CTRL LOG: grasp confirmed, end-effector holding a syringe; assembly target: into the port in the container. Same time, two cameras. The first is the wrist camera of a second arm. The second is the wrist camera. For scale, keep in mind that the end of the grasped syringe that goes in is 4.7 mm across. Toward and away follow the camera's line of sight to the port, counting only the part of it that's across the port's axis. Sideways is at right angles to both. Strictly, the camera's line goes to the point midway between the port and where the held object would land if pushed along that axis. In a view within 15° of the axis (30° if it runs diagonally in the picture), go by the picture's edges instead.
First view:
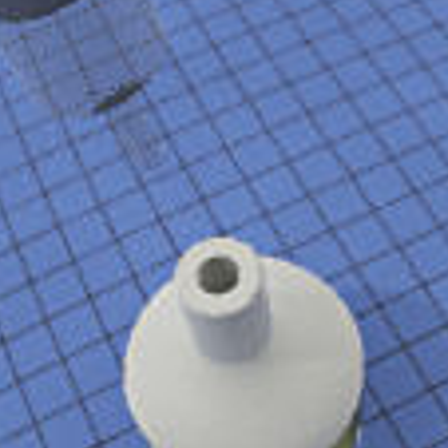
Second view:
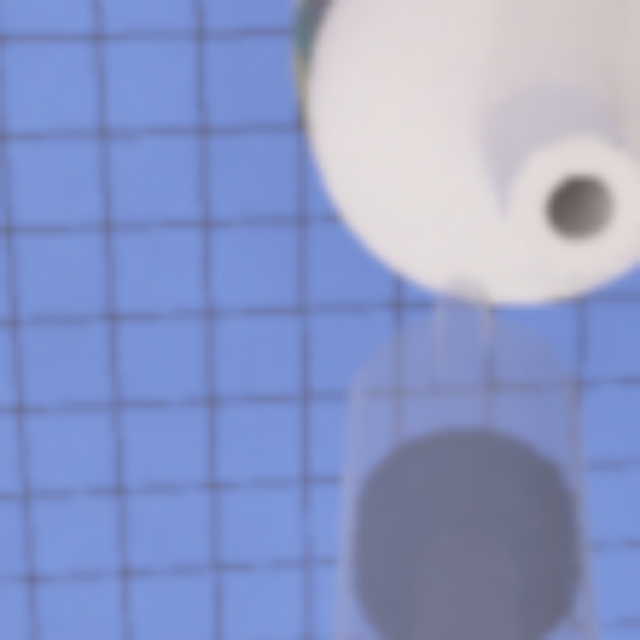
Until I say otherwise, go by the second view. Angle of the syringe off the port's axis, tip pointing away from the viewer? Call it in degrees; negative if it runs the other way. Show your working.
Tip at [463, 297]
30 mm back along its center line: [465, 518]
If it were straight, that would be at [532, 464]
The difference has a component of 22.4 px away from the viewer
At about 13.74 px/mm, that's 22.4 / 13.74 = 1.6 mm
Its back end leans asin(1.6 / 30) = 3° that way, so its tip points toward the viewer
Final answer: -3
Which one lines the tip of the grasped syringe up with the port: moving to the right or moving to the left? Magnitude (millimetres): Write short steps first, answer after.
Tip at [463, 297], port at [580, 208]
Gap along the axis ≈ 13.1 mm
Pushed straight in, it lands at [438, 237]
Its miss has a component of 140.3 px to the left
Scale that way ≈ 12.57 px/mm
Offset = 140.3 / 12.57 = 11.2 mm
Final answer: Right, 11.2 mm
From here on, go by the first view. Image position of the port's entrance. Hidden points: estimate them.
[218, 274]
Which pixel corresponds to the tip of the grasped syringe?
[151, 159]
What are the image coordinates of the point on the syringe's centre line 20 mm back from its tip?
[87, 44]
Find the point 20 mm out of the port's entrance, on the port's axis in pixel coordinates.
[194, 185]
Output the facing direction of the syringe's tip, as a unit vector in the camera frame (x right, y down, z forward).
[0.17, 0.43, 0.89]
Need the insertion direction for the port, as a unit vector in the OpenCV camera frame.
[-0.01, 0.38, 0.92]
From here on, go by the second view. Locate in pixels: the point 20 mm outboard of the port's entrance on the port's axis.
[632, 298]
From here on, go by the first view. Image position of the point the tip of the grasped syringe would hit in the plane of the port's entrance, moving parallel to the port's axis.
[169, 217]
